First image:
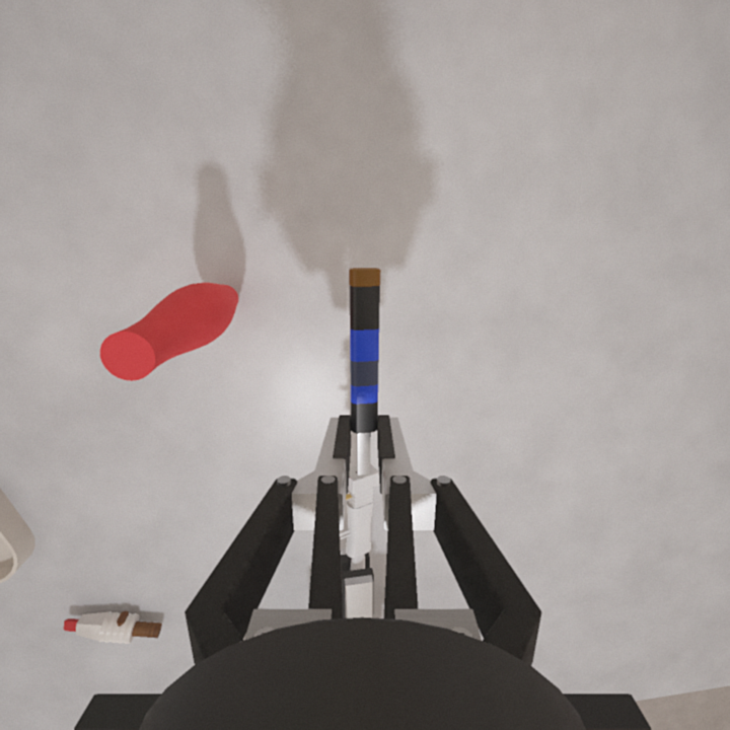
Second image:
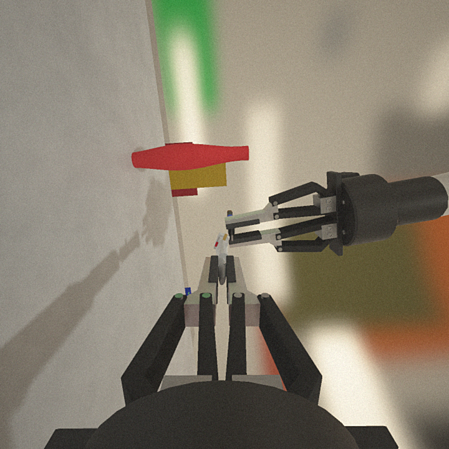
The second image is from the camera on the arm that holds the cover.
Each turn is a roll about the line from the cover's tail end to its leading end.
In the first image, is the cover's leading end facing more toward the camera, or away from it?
Toward
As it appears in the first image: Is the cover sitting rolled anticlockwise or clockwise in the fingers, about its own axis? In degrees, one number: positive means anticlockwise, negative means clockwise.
22
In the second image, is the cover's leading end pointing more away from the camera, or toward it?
Away
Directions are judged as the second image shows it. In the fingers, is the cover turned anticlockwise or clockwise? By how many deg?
Clockwise, 22 degrees
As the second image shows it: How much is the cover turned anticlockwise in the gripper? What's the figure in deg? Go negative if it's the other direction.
-22
